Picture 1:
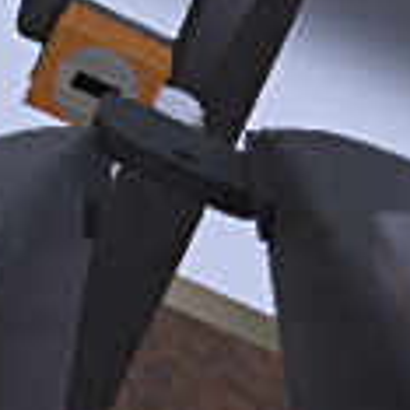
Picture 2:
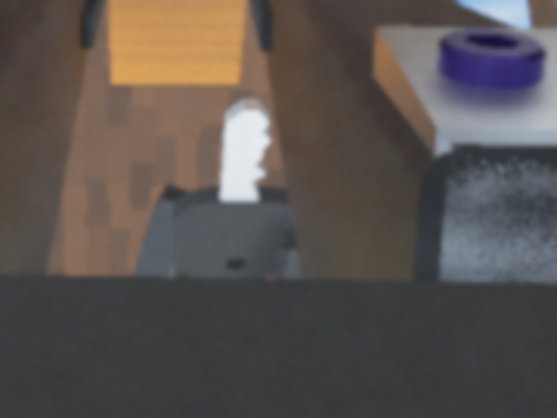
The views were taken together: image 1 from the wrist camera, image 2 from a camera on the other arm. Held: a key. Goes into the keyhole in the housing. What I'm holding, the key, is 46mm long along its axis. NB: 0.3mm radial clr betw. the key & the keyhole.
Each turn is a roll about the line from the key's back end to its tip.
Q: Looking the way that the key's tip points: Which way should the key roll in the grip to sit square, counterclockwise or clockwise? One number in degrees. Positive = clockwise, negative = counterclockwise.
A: -25

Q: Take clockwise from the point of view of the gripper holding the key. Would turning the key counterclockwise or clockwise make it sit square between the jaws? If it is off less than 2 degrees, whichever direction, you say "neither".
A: counterclockwise

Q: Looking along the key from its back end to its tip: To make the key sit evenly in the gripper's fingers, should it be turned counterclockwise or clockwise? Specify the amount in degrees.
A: counterclockwise, 25 degrees
